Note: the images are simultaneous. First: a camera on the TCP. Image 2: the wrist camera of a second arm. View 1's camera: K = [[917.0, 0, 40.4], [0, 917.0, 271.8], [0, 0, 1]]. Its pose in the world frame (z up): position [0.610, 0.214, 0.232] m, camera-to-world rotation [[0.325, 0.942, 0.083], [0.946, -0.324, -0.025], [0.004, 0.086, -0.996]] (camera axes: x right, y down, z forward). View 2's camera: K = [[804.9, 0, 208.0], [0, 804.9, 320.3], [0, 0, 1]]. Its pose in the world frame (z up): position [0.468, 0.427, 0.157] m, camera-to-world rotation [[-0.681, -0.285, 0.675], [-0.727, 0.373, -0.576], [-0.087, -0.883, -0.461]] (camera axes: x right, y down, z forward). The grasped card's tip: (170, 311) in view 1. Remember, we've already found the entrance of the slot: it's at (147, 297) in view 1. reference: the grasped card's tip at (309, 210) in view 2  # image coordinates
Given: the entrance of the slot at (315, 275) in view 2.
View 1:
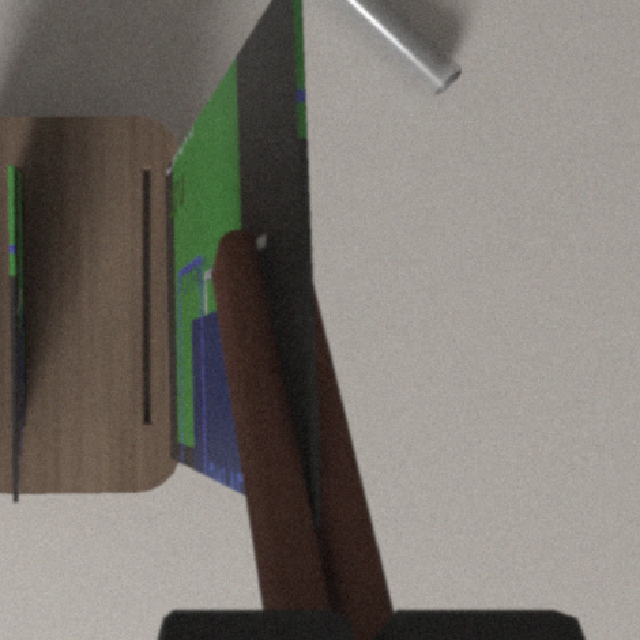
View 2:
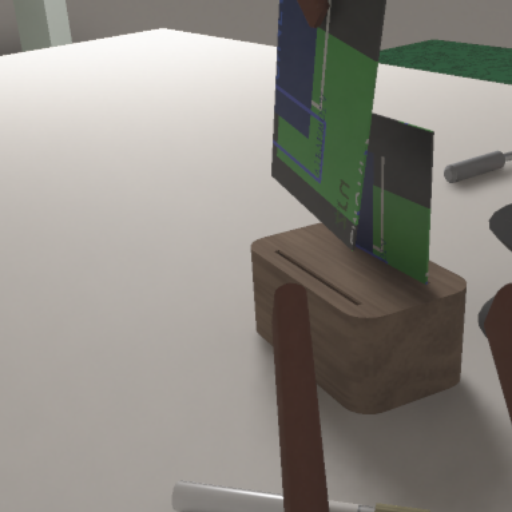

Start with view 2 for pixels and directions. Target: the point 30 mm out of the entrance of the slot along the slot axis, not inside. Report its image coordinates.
(312, 194)
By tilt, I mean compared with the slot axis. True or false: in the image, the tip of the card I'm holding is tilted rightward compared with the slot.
False
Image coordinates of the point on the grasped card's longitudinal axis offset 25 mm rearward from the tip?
(315, 143)
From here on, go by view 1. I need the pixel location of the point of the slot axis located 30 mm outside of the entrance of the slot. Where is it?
(167, 316)
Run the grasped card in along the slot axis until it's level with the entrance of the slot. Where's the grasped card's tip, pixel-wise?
(153, 296)
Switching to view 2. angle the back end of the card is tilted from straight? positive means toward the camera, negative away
+10.7°
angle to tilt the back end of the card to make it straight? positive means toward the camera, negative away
-10.7°
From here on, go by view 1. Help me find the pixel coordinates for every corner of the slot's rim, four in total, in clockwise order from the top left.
(143, 173), (150, 173), (150, 418), (144, 418)
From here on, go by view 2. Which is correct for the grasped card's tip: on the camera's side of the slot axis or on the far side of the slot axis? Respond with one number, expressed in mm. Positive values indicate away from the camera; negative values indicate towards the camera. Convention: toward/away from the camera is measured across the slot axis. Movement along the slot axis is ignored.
-1
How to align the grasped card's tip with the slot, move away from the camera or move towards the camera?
Away
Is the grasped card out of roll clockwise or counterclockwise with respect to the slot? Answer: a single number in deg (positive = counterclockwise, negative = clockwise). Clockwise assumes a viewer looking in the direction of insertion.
-0.6
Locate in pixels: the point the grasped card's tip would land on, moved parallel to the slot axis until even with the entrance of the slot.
(311, 276)
